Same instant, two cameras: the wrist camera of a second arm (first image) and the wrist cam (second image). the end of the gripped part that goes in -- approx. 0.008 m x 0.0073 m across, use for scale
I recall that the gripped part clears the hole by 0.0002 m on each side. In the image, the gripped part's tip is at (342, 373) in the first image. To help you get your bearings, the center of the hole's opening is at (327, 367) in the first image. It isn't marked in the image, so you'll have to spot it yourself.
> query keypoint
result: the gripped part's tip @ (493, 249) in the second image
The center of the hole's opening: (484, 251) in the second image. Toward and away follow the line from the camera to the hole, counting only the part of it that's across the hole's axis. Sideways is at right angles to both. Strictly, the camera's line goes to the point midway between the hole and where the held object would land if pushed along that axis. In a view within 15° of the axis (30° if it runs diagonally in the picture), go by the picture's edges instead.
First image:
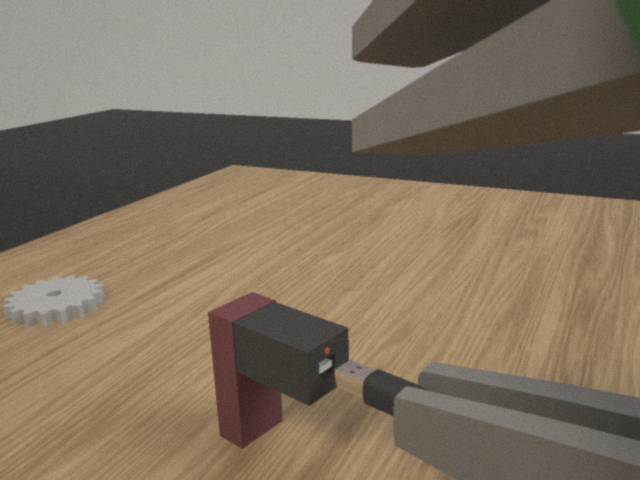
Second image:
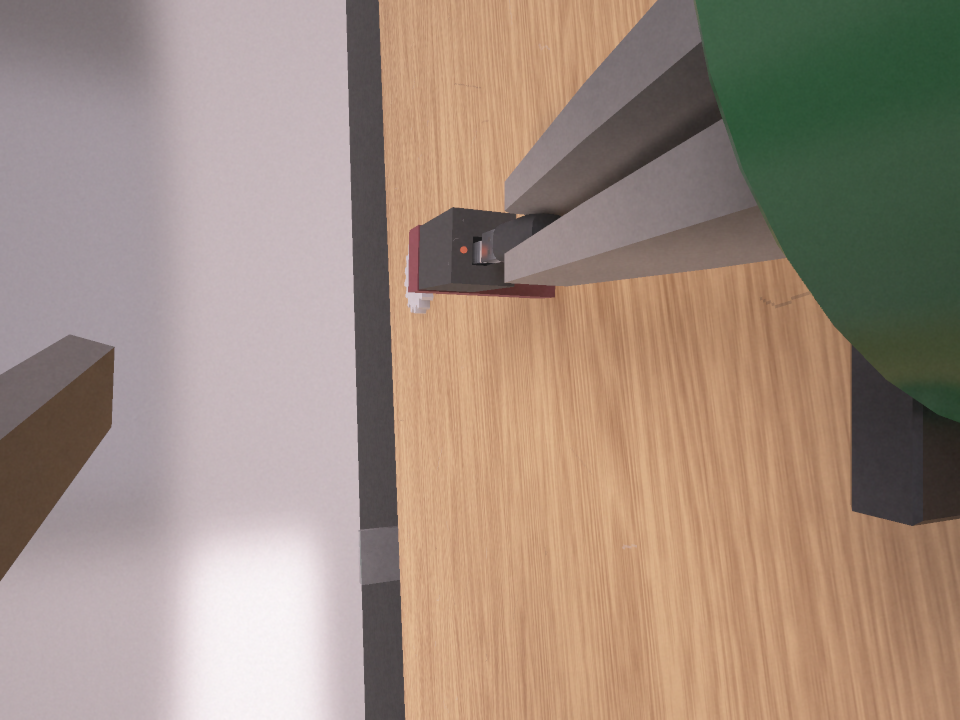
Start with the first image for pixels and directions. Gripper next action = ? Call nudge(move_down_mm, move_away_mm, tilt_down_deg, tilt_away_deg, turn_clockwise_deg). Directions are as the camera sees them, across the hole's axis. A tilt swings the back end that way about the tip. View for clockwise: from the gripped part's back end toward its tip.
nudge(0.0, 0.0, 0, 0, 0)
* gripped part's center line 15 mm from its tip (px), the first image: (378, 389)
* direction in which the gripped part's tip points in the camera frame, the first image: [-0.76, -0.20, 0.62]
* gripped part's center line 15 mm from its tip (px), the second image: (515, 242)
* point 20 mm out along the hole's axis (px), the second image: (512, 242)
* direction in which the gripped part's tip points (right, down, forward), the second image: [-0.36, -0.08, 0.93]
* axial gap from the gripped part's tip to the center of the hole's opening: 6 mm
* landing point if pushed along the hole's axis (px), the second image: (484, 251)
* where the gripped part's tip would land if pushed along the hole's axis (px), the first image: (327, 367)
